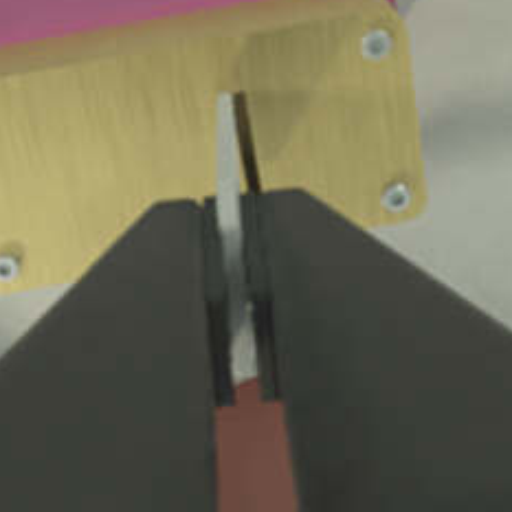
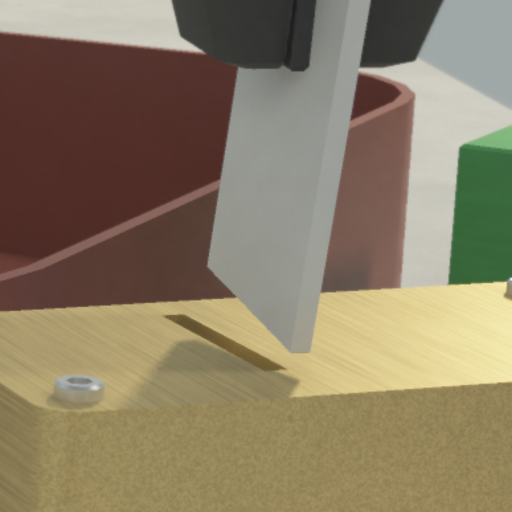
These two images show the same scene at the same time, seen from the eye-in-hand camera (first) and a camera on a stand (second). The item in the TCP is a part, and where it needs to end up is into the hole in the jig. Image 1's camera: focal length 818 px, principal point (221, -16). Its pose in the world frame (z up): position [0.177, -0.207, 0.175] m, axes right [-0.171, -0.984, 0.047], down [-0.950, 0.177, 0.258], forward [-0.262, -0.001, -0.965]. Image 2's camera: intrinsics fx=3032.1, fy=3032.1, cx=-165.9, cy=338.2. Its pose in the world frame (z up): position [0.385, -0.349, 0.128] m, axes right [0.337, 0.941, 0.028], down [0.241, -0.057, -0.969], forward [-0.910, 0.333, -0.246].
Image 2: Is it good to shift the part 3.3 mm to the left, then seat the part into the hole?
Not yet. Swing the part's rear end 5° to the left and 7° away from the viewer, pivoting on its leading end. Turn it 5° anticlockwise, as seen from its rear end. Then make that move, and push it straight in.
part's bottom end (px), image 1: (230, 163)
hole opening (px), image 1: (248, 157)
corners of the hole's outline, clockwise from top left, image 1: (228, 93), (244, 90), (267, 218), (252, 220)
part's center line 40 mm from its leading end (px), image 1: (234, 278)
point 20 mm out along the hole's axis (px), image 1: (259, 221)
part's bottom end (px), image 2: (256, 309)
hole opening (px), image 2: (222, 341)
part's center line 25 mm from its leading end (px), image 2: (294, 78)
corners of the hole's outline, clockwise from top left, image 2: (161, 315), (183, 314), (288, 369), (264, 371)
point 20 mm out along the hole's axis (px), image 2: (234, 151)
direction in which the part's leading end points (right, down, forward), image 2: [-0.10, 0.92, 0.38]
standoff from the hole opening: 3.6 mm
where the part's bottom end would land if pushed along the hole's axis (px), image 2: (254, 343)
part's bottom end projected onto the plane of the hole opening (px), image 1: (229, 153)
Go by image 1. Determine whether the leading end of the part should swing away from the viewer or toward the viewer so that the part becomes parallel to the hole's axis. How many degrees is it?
toward, 9°
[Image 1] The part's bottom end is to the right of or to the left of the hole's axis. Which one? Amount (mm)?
left, 3.0 mm
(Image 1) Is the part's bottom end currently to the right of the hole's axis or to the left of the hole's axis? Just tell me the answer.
left
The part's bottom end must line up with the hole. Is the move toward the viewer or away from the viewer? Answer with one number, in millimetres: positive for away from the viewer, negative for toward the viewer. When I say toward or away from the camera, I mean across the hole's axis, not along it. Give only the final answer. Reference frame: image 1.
1.3
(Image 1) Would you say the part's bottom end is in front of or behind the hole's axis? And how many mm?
in front, 1.3 mm
